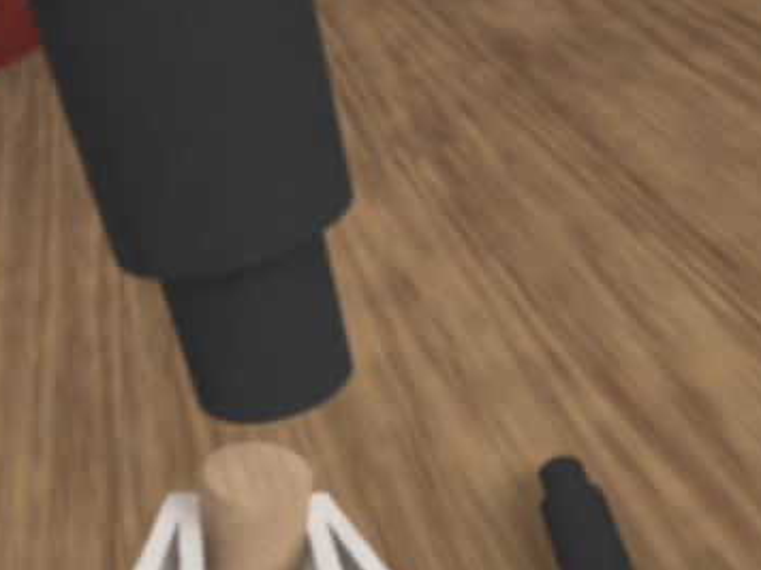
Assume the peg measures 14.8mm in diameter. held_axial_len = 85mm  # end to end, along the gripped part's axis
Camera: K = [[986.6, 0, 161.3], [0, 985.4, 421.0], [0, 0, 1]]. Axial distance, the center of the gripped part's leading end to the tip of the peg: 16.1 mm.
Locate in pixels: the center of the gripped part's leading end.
(274, 381)

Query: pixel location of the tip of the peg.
(257, 473)

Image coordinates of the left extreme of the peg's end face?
(202, 468)

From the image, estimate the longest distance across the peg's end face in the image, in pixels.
110

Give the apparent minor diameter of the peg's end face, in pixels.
64

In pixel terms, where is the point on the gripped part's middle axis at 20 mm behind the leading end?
(233, 231)

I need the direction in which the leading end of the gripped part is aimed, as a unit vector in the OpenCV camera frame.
[0.29, 0.83, 0.48]

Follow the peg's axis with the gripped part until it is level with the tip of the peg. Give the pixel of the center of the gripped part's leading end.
(265, 486)

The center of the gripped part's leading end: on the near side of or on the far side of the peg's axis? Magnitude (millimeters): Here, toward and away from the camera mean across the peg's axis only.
3 mm to the near side

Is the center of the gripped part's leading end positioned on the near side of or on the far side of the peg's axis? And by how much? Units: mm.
3 mm to the near side

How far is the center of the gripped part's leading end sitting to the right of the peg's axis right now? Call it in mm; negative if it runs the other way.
1

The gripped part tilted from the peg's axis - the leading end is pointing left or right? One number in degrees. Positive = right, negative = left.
17

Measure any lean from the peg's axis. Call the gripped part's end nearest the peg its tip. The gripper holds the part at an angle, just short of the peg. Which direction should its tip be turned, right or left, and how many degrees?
Left, 17 degrees
